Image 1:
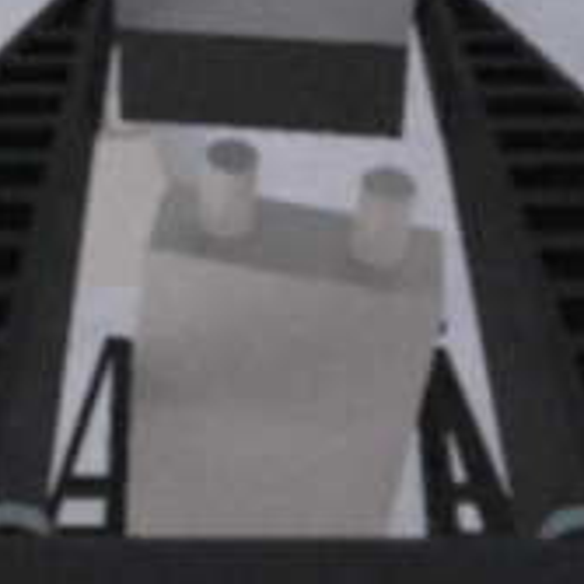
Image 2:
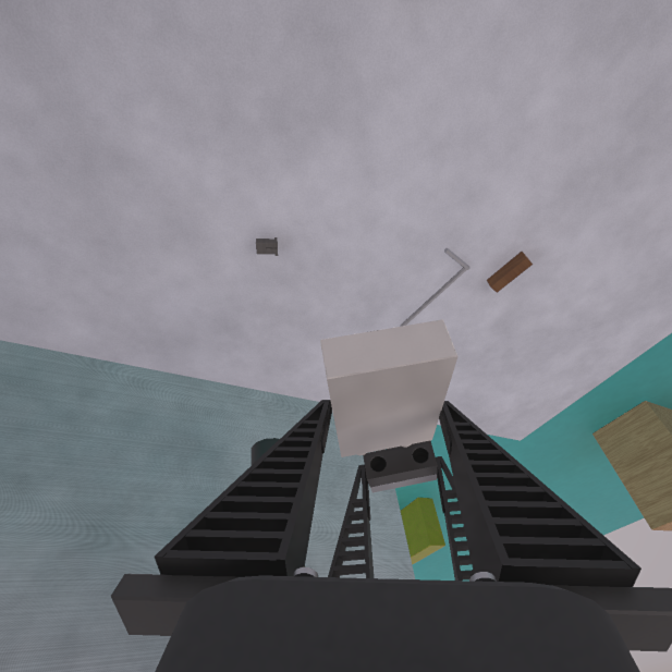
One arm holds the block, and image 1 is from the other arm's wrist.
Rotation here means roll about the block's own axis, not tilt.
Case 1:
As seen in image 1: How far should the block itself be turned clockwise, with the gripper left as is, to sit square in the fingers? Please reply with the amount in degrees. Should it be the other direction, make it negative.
-12.4
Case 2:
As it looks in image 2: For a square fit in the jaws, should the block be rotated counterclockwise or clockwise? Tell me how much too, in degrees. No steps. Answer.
clockwise, 12.4 degrees
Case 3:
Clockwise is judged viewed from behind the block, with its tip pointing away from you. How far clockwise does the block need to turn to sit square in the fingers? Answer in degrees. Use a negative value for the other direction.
+12.4
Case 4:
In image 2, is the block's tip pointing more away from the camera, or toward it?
away
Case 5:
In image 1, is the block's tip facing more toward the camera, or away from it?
toward
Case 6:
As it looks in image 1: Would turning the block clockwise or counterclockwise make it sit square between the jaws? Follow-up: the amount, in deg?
counterclockwise, 12.4 degrees
